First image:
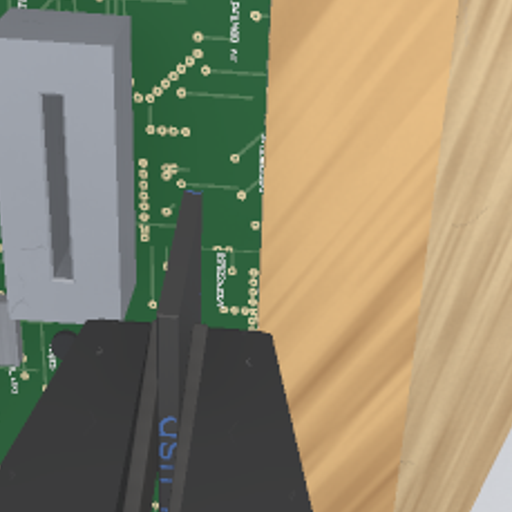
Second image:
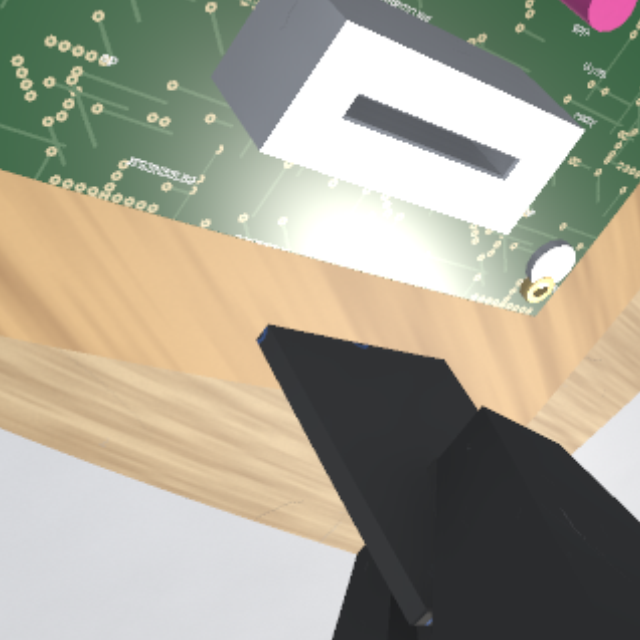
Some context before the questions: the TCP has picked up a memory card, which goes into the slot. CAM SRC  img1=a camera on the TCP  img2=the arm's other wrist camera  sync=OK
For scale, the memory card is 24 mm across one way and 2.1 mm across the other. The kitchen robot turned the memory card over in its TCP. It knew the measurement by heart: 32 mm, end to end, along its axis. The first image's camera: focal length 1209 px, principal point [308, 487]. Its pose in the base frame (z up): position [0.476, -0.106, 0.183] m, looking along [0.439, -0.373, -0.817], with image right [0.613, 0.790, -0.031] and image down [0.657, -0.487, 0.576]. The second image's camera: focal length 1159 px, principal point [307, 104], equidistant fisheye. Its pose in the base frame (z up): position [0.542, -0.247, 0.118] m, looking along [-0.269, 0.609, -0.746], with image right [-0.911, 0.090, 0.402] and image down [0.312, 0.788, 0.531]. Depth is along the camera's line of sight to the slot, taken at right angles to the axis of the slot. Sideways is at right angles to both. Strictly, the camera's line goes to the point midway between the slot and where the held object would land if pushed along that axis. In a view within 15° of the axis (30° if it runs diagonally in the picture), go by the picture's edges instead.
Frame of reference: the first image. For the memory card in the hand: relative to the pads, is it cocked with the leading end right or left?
left
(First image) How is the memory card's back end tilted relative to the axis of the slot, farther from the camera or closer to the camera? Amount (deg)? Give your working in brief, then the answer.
If it were straight, the memory card would be seen about 27° from end-on
It's seen about 26° from end-on
Its back end leans 27 - 26 = 1° closer to the camera, so its leading end points farther from the camera
=> closer, 1°
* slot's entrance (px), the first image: [57, 192]
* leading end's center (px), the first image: [192, 285]
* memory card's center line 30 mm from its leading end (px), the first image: [169, 414]
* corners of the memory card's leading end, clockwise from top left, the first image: [184, 189], [202, 190], [200, 372], [183, 372]
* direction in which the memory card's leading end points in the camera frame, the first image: [0.00, -0.57, 0.82]
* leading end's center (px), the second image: [355, 349]
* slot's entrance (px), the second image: [437, 140]
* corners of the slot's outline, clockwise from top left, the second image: [359, 96], [517, 160], [504, 178], [345, 116]
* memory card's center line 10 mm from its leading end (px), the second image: [400, 424]
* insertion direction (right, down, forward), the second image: [-0.40, -0.53, 0.75]
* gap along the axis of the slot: 13.0 mm
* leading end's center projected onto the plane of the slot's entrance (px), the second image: [302, 266]
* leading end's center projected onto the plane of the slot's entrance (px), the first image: [203, 241]
